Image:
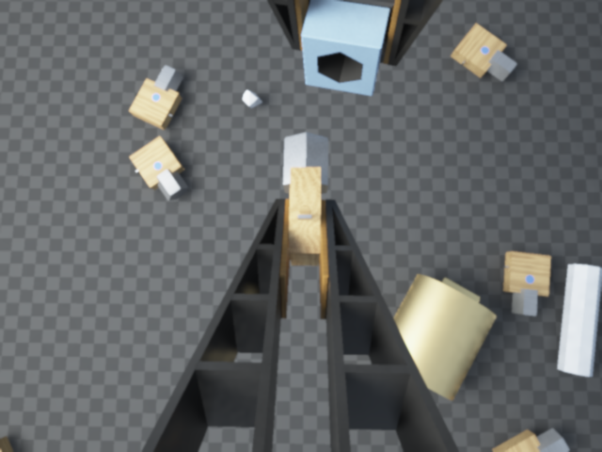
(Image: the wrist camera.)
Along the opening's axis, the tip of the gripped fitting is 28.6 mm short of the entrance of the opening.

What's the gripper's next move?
Swing the gripped fitting's back end 12° to the left, pivoting on its tip. Roll it 3° anticlockwise, as seen from its back end. Move the gripped fitting 5 mm to the right and 6 mm nearer to the camera. Then guide it straight in.
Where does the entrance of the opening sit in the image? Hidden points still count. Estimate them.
(339, 68)
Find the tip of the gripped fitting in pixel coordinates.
(306, 142)
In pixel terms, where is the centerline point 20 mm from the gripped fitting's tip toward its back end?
(305, 195)
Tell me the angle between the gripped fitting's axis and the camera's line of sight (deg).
66°
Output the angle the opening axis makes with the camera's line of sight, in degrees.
56°
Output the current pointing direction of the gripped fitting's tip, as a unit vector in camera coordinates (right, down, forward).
[0.02, -0.97, 0.23]
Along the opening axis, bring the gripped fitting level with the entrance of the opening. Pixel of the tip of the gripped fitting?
(323, 73)
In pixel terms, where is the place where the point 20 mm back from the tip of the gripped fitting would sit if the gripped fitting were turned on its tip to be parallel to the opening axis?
(293, 193)
